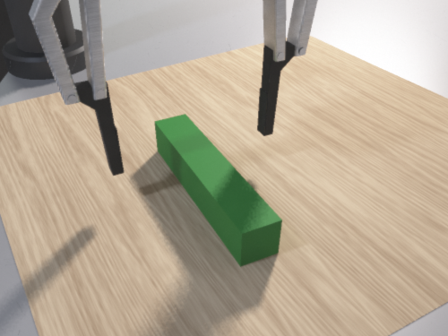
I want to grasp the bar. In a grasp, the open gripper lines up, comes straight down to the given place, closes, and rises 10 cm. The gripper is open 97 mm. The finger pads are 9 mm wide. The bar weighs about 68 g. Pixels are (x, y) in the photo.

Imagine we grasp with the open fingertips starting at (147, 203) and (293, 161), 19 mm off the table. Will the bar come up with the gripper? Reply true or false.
true
